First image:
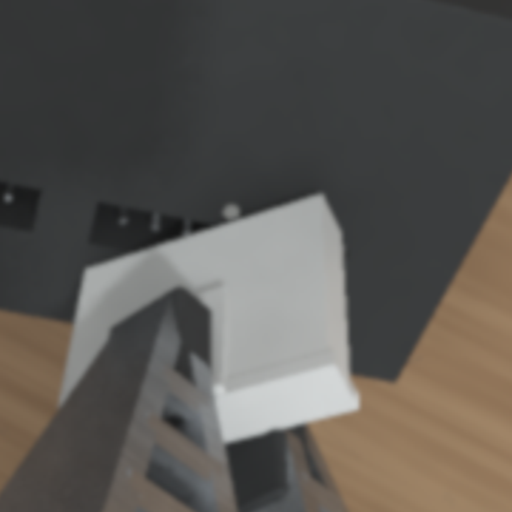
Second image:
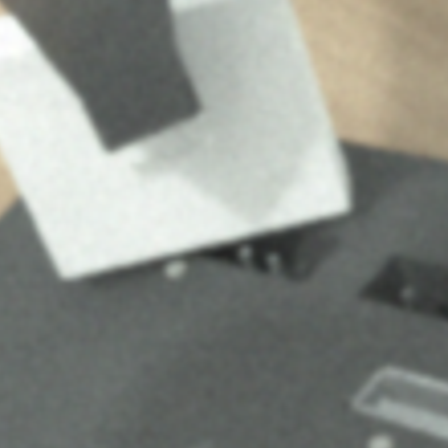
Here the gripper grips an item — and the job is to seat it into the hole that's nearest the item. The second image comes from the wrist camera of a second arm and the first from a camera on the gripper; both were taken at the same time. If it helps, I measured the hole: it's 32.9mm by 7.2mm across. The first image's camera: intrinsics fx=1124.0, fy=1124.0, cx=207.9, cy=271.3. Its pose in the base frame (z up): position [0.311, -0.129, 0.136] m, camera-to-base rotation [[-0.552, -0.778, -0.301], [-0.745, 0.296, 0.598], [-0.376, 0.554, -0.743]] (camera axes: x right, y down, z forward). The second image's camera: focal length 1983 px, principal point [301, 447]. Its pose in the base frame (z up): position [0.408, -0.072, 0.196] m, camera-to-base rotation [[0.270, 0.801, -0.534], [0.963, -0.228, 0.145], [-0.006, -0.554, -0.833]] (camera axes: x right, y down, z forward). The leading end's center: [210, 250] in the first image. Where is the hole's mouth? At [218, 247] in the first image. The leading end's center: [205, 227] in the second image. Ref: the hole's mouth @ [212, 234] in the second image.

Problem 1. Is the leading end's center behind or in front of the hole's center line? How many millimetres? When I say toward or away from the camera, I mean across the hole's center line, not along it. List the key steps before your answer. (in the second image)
The second image: leading end at [205, 227], hole at [212, 234]
The first image: leading end at [210, 250], hole at [218, 247]
Let g be the gap along the axis, d the offset away from the second image's camera, and s the offset to the right in the second image
s ≈ -0.4 mm
In the second image it looks 1.0 mm out along the axis: 0.84 g + 0.55 d = 1.0
In the first image it looks -1.0 mm across the axis (right is positive): 0.64 d - 0.77 s = -1.0
Solving: g = 2.5 mm, d = -2.0 mm
So: in front, 2.0 mm

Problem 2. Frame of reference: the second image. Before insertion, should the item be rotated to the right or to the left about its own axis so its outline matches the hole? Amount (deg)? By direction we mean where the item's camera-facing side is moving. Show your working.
Across its leading end, its midline runs from [66, 261] to [348, 192]
Matched to the hole, that would run from [102, 197] to [318, 260]
So it's rolled about 39° to the right
So: left, 39°

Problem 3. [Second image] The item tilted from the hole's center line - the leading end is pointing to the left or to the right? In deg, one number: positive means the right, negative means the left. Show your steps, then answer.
Leading end at [205, 227]
10 mm back along its center line: [176, 155]
If it were straight, that would be at [173, 154]
The difference has a component of 2.5 px to the right
At about 9.44 px/mm, that's 2.5 / 9.44 = 0.3 mm
Its back end leans asin(0.3 / 10) = 2° that way, so its leading end points to the left
So: -2

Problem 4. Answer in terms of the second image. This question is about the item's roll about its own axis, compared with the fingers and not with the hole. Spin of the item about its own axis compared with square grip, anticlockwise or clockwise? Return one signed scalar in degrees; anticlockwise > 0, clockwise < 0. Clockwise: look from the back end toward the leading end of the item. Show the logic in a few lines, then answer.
Across its leading end, its midline runs from [66, 261] to [348, 192]
Square in the fingers, that would run from [68, 284] to [342, 170]
So it's rolled about 15° clockwise
So: -15

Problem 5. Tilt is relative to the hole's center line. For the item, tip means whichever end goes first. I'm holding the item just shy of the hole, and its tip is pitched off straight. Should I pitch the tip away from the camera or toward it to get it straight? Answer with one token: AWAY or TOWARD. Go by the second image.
TOWARD

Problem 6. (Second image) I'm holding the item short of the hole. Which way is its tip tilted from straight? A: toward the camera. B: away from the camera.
B

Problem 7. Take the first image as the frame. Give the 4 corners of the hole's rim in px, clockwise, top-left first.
[97, 201], [348, 252], [330, 291], [87, 243]

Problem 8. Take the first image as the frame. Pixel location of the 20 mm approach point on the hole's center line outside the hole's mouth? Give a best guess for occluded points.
[218, 362]

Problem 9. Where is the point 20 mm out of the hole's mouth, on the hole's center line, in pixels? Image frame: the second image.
[147, 86]

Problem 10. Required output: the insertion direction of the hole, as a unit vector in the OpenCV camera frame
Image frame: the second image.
[0.31, 0.70, 0.64]

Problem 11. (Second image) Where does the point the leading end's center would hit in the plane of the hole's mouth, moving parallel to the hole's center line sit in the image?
[213, 245]

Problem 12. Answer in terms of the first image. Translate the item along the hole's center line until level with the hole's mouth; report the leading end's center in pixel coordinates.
[210, 237]

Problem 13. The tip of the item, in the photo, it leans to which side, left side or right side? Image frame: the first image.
right
